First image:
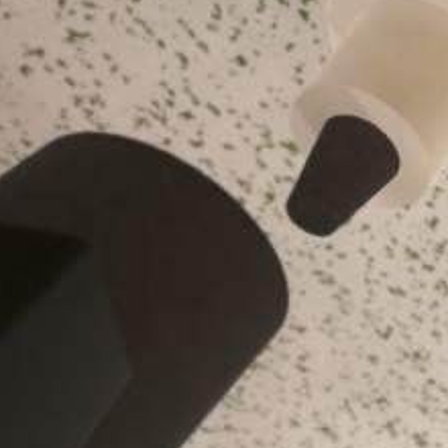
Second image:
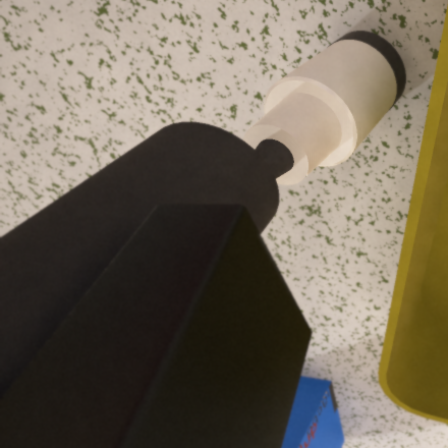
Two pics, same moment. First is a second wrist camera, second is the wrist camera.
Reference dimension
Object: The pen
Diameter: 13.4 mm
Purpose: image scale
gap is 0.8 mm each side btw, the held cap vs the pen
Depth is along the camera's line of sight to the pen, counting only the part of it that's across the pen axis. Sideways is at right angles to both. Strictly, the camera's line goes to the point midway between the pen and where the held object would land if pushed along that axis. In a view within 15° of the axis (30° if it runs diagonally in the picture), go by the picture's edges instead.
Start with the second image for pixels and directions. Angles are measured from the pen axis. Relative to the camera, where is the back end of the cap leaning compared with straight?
Toward the camera
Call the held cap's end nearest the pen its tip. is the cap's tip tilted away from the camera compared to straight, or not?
yes
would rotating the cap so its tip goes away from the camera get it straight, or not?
no
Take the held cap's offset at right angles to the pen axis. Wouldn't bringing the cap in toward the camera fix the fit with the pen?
No
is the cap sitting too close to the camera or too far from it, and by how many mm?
too close to the camera, 5.4 mm
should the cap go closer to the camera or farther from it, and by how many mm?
farther from the camera, 5.4 mm
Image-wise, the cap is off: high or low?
High
